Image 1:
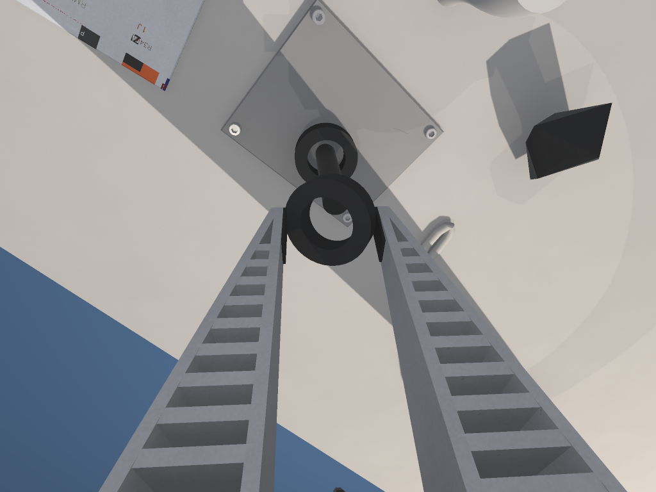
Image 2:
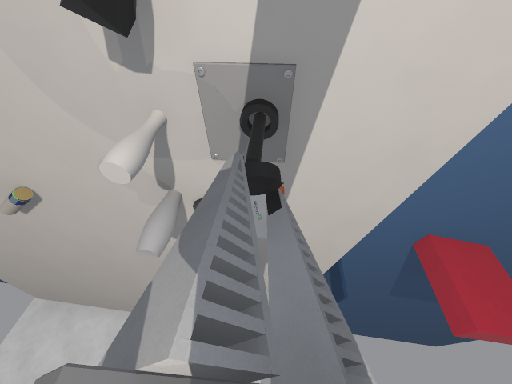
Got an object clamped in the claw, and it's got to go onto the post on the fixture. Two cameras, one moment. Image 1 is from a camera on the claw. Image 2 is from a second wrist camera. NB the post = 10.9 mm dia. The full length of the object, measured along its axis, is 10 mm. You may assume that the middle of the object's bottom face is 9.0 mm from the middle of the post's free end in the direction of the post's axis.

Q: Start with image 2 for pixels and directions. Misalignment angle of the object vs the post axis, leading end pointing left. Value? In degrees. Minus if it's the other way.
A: 11
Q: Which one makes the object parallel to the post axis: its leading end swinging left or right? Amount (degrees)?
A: right, 11°
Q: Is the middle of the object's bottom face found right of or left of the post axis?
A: right
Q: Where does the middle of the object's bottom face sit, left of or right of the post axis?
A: right
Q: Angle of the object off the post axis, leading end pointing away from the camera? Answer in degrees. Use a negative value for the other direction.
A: -22
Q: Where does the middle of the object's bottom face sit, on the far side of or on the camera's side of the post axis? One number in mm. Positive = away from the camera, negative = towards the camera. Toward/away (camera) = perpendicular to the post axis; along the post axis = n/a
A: 0
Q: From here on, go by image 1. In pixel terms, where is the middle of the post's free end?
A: [335, 203]
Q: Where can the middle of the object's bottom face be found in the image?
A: [334, 216]
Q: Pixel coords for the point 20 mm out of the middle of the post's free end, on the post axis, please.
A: [341, 226]
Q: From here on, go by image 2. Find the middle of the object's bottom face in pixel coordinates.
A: [254, 173]
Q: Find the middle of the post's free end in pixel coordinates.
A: [252, 164]
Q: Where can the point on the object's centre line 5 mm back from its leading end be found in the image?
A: [255, 180]
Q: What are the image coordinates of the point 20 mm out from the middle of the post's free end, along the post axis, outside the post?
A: [249, 184]
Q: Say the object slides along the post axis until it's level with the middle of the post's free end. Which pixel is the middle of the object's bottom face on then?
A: [255, 164]
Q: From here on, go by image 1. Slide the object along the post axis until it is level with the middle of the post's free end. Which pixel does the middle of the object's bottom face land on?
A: [332, 206]
